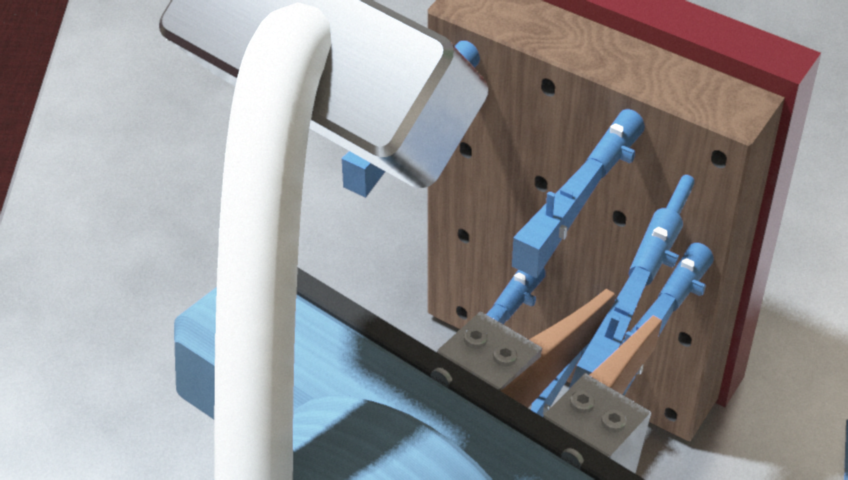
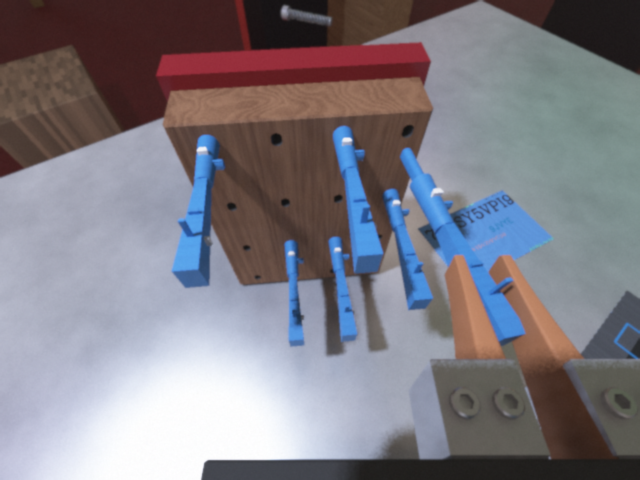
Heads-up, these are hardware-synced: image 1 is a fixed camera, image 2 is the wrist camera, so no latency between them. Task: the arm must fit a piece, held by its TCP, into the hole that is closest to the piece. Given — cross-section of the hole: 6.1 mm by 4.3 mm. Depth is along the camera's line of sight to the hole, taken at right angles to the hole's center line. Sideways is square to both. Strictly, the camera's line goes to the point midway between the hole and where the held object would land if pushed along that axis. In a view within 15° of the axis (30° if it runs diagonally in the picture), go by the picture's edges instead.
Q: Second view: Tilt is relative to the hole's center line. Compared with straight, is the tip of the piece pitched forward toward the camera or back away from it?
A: The tip is pitched forward toward the camera.
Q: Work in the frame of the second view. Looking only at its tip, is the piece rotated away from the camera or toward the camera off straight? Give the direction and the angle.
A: Toward the camera, 3.4°
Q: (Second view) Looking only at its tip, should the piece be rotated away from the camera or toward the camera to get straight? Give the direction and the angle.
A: Away from the camera, 3.4°
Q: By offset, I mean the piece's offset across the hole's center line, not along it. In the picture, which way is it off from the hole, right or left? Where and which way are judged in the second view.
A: left
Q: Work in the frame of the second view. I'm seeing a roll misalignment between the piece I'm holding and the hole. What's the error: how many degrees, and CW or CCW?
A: 8.1° CW
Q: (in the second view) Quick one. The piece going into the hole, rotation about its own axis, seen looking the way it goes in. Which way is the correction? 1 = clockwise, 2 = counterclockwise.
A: 2
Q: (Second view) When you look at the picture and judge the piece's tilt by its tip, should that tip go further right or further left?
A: The tip should go further right.
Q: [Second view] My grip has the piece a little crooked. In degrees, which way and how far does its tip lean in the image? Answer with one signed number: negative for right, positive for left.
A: 6.5°
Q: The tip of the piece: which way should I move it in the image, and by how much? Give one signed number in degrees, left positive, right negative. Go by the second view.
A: -6.5°
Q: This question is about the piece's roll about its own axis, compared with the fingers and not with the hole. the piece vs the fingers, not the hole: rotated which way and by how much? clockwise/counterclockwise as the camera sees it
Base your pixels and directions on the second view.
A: clockwise, 8.0°
